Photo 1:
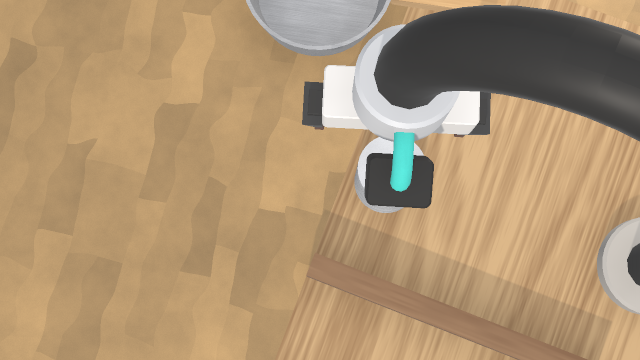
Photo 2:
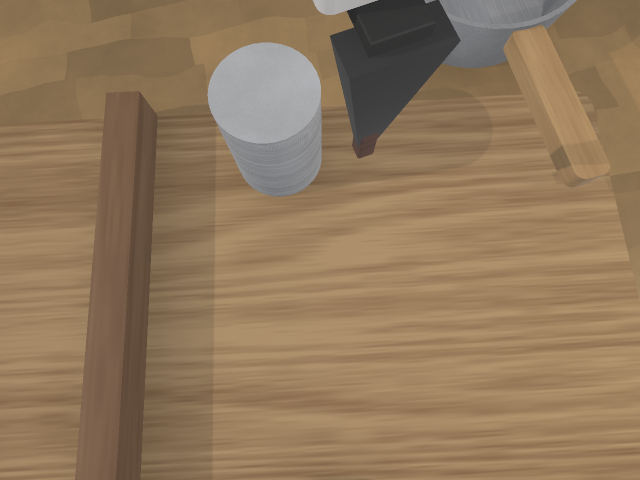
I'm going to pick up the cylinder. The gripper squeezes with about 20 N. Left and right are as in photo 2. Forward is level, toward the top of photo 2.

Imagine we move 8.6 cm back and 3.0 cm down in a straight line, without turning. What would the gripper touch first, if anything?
The cylinder
